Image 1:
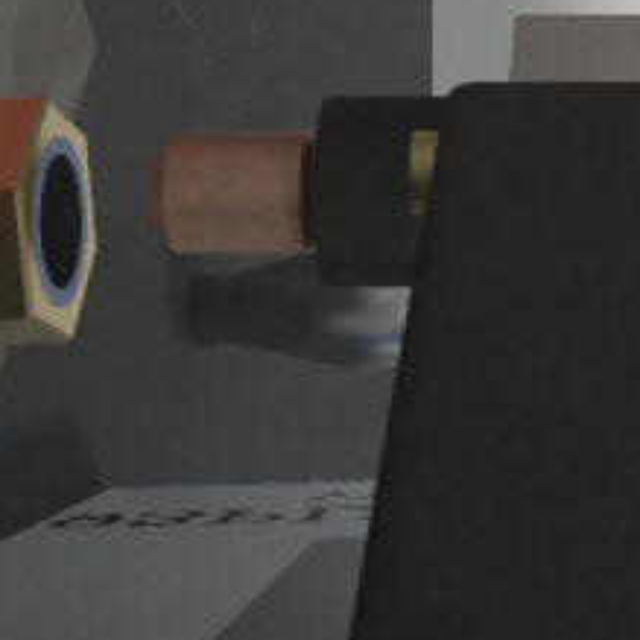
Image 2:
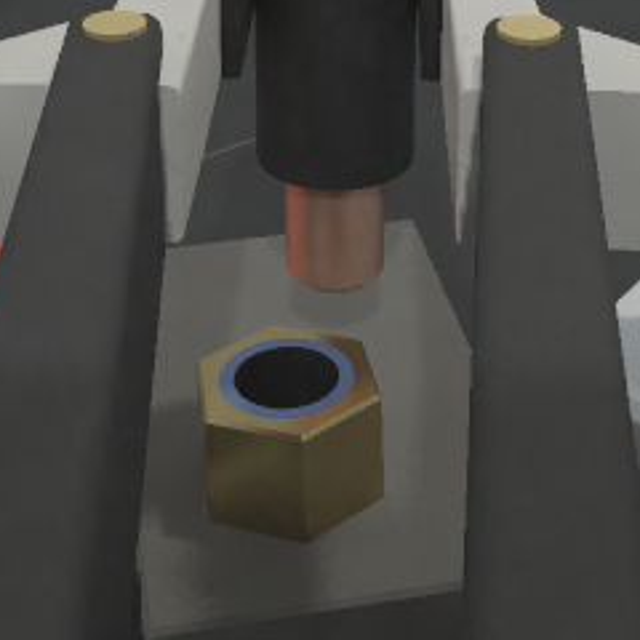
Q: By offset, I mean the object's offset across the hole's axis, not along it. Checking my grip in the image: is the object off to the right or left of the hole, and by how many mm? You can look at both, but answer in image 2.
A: Right, 5.3 mm
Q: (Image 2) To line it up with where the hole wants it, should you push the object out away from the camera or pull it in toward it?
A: Pull in
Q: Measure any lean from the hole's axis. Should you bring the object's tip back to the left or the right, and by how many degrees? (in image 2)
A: The right, 2°
